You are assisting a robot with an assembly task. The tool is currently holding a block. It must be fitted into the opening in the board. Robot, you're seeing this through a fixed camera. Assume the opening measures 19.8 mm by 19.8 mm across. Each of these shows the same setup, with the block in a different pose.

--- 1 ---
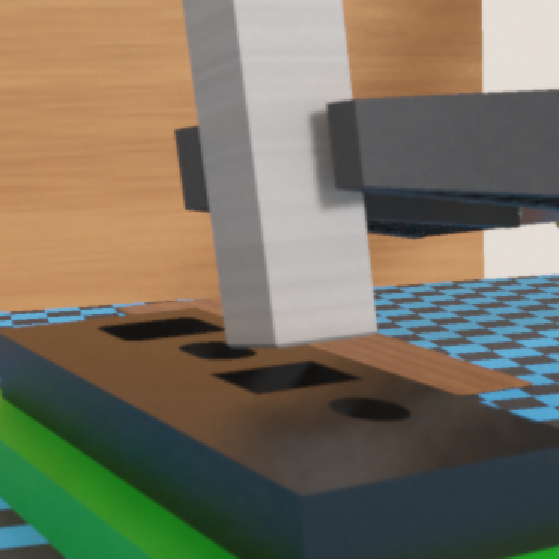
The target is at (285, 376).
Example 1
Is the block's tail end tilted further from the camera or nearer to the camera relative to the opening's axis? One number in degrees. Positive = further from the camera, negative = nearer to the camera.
7

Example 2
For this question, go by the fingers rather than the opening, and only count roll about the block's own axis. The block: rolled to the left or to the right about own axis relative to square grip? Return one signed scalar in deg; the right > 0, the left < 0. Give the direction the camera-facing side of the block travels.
-29

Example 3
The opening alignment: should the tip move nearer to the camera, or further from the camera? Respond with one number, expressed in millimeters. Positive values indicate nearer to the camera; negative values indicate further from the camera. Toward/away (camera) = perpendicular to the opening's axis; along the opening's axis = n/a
-6.8

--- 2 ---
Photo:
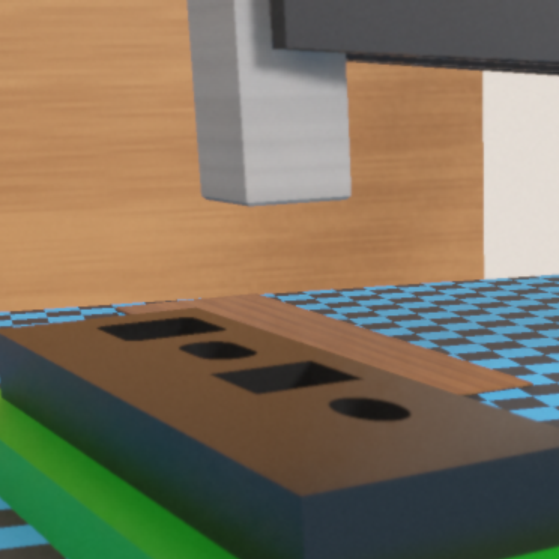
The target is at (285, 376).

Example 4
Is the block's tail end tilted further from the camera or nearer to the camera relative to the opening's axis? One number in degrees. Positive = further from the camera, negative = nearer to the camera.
0

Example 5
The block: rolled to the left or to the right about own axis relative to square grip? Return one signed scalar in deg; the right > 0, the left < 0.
0

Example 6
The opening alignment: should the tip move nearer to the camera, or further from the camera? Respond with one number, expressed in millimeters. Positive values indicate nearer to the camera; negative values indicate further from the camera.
0.0

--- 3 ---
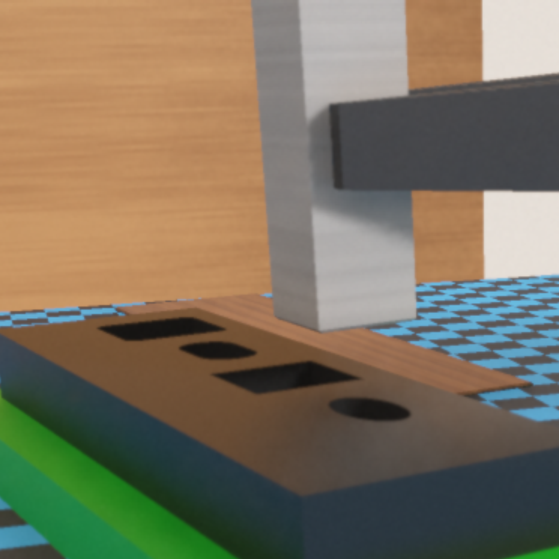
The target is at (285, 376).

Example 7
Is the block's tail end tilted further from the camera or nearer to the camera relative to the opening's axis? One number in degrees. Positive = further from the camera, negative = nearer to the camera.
0

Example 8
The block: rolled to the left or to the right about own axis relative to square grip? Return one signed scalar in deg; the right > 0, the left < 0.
10

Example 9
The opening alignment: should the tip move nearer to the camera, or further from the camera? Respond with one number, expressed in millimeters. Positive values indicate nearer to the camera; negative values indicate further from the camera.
4.4
